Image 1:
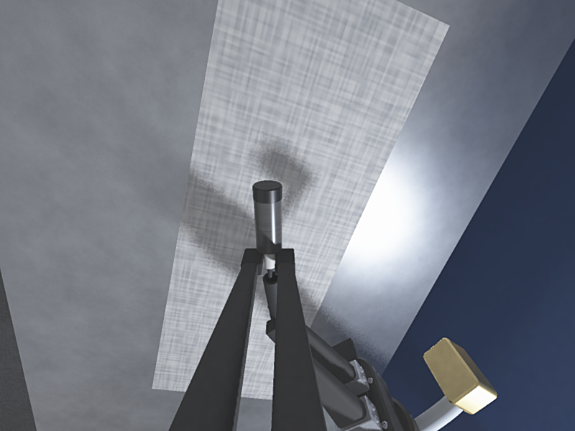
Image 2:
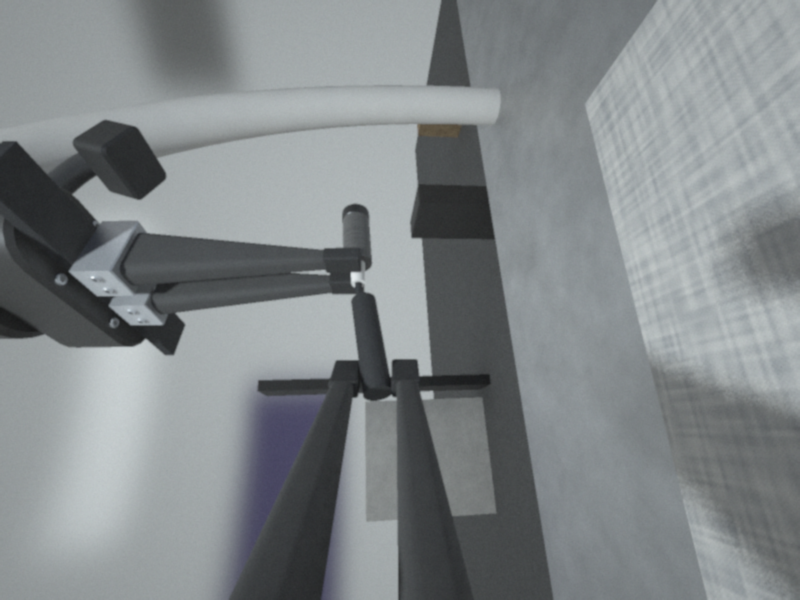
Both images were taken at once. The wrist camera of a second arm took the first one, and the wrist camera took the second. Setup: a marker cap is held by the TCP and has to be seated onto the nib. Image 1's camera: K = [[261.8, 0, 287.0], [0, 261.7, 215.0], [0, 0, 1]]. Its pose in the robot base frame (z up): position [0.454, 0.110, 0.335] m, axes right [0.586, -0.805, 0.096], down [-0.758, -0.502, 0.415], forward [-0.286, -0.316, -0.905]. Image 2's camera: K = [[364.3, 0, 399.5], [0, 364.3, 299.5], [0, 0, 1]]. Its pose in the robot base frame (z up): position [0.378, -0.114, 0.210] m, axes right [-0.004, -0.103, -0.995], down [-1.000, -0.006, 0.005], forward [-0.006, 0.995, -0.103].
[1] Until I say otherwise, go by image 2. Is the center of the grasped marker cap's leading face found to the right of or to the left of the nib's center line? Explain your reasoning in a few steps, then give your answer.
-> Leading end at (363, 300), nib at (359, 297)
Gap along the axis ≈ 2.2 mm
Pushed straight on, it lands at (363, 296)
Its miss has a component of 4.2 px to the right
Scale that way ≈ 2.22 px/mm
Offset = 4.2 / 2.22 = 1.9 mm
=> Right
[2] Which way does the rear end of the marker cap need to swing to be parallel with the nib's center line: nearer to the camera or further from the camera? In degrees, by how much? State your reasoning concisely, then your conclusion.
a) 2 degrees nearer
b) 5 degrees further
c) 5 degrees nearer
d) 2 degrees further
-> If it were straight, the marker cap would be seen about 54° from end-on
It's seen about 49° from end-on
Its rear end leans 54 - 49 = 5° nearer to the camera, so its leading end points further from the camera
=> b
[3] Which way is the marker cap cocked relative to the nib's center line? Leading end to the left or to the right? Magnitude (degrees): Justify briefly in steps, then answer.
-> Leading end at (363, 300)
30 mm back along its center line: (372, 356)
If it were straight, that would be at (366, 361)
The difference has a component of 6.0 px to the right
At about 2.52 px/mm, that's 6.0 / 2.52 = 2.4 mm
Its rear end leans asin(2.4 / 30) = 5° that way, so its leading end points to the left
=> Left, 5 degrees
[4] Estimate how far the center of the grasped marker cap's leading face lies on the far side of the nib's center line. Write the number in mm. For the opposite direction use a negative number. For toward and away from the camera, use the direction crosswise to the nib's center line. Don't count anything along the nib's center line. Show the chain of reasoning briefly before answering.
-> Image 2: leading end at (363, 300), nib at (359, 297)
Image 1: leading end at (271, 277), nib at (270, 276)
Let g be the gap along the axis, d the offset away from image 2's camera, and s the offset to the right in image 2
s ≈ 1.9 mm
In image 2 it looks 1.2 mm out along the axis: 0.81 g + 0.59 d = 1.2
In image 1 it looks 0.9 mm across the axis (right is positive): -1.0 d = 0.9
Solving: g = 2.1 mm, d = -0.9 mm
=> -0.9
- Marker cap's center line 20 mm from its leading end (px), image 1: (275, 300)
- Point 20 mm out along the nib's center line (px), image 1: (270, 302)
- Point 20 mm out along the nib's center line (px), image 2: (360, 335)
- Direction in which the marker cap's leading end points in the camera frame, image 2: [-0.18, -0.74, 0.65]
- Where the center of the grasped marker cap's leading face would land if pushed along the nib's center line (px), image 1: (271, 274)
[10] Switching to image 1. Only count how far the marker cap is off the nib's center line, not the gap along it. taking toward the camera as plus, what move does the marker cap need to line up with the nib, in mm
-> +1.9 mm
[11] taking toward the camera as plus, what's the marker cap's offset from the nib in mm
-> -1.9 mm
